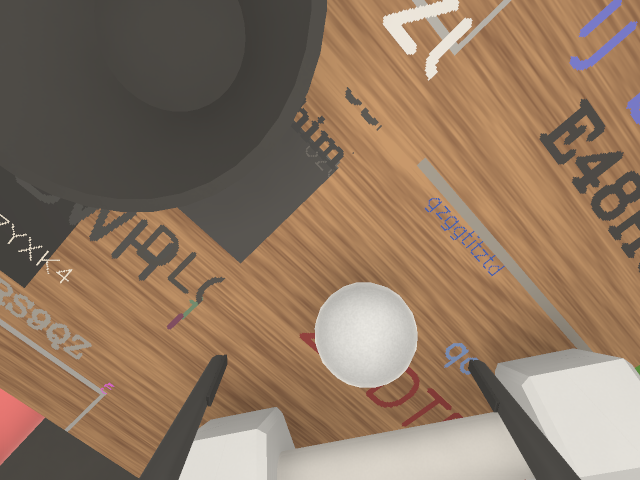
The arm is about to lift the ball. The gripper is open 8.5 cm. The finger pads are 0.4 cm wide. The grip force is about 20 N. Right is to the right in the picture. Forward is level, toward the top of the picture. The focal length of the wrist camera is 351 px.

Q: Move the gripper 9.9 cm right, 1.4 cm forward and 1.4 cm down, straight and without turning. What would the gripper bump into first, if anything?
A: The ball

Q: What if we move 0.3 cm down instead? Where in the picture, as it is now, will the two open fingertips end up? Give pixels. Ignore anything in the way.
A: (229, 354) and (465, 358)

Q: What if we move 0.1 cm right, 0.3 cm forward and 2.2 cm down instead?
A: (243, 318) and (451, 322)

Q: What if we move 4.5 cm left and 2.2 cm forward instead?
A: (85, 302) and (340, 307)

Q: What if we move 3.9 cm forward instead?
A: (217, 256) and (484, 261)

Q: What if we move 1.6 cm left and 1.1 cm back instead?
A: (186, 383) and (420, 388)
